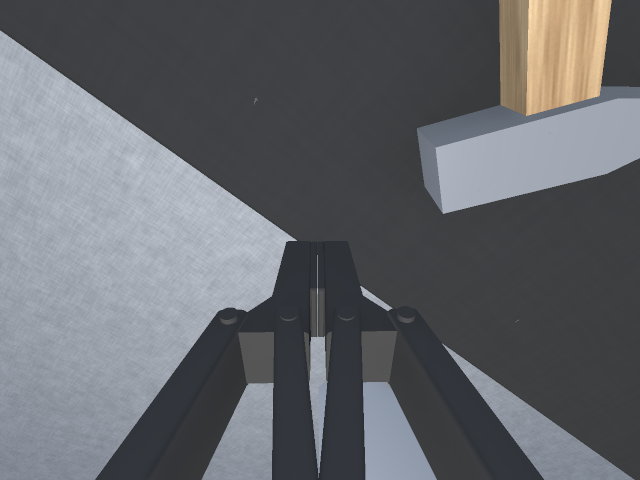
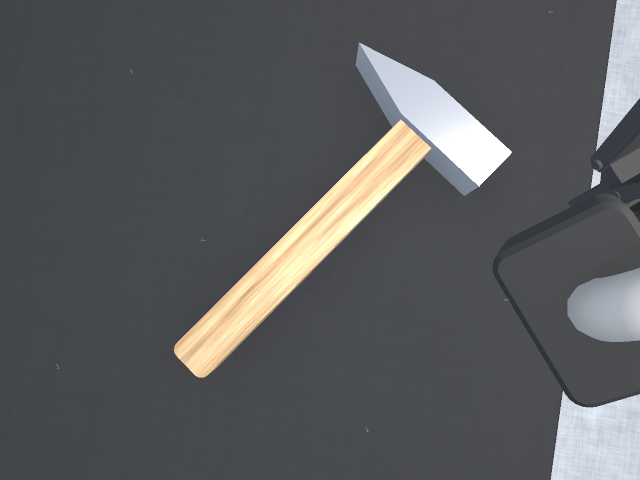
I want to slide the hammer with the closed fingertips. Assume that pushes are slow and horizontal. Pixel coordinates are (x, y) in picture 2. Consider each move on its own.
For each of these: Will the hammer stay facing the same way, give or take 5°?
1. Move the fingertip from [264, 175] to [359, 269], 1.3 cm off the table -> No.
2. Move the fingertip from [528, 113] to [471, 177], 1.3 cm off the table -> No.
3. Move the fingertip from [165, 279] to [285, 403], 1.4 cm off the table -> No.
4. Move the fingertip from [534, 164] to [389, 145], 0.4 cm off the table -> No.
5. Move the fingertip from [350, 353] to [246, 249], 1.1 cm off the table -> No.
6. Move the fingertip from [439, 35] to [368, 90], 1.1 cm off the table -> No.
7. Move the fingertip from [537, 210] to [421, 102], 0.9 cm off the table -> No.
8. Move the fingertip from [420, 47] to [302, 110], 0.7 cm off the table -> No.
